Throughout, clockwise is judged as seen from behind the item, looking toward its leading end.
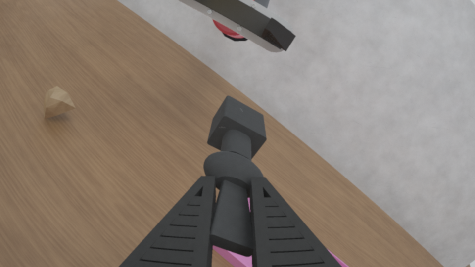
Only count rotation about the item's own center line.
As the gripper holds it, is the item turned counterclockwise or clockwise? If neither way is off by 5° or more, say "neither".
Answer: clockwise
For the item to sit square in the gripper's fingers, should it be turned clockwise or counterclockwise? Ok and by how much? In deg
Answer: counterclockwise, 30°
